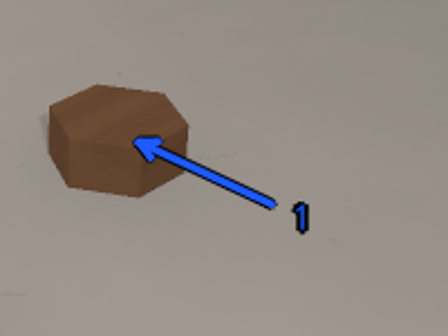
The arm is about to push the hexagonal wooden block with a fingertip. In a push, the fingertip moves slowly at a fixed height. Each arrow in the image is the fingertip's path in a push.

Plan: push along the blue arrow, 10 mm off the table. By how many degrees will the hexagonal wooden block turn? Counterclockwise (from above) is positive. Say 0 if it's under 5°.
0
